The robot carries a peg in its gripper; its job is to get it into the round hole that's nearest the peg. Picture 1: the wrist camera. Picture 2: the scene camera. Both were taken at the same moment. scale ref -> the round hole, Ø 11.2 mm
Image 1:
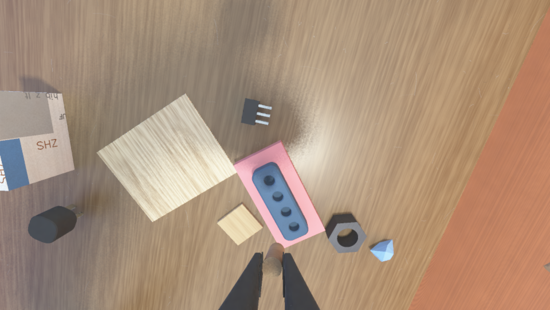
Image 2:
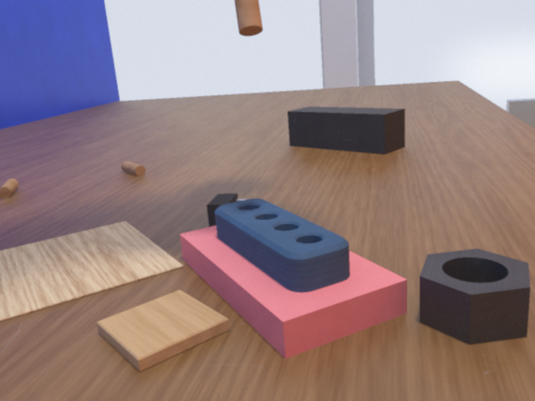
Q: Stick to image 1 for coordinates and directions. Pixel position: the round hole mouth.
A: (277, 196)
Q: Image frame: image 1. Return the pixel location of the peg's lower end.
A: (276, 250)
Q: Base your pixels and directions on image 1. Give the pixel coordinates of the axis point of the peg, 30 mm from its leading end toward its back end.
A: (272, 265)
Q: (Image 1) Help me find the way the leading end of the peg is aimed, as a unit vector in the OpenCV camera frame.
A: [0.07, 0.15, 0.99]
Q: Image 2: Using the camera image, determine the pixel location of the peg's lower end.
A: (250, 31)
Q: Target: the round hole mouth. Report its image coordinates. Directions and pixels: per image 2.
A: (266, 215)
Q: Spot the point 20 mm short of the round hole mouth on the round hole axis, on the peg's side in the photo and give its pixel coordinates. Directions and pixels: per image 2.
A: (263, 175)
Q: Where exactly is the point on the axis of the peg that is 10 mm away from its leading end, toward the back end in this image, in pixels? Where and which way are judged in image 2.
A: (247, 9)
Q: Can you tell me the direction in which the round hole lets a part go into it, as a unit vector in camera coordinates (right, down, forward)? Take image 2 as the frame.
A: [0.08, 0.96, 0.28]
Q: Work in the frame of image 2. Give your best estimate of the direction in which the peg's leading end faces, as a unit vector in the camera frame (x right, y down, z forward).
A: [0.14, 0.98, -0.10]
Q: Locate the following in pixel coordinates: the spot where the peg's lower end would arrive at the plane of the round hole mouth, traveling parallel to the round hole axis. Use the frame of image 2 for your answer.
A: (266, 216)
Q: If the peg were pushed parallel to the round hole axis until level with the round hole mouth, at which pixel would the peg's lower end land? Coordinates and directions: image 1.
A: (277, 198)
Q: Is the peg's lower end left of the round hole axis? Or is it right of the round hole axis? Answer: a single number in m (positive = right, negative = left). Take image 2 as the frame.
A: -0.0001
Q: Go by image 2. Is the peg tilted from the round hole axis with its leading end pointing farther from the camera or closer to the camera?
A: closer
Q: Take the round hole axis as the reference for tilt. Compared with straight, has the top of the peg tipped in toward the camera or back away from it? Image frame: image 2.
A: It has tipped 22 degrees back away from the camera.
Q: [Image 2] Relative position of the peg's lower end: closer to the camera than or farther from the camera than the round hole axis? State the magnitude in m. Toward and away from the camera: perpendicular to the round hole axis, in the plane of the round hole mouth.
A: closer, 0.0012 m
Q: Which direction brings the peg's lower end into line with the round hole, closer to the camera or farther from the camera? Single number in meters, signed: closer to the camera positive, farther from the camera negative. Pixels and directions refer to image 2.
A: -0.0012
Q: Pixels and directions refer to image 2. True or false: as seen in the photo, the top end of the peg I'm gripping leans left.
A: True
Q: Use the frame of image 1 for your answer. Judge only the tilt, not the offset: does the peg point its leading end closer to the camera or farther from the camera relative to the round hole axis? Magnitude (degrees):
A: farther, 22°
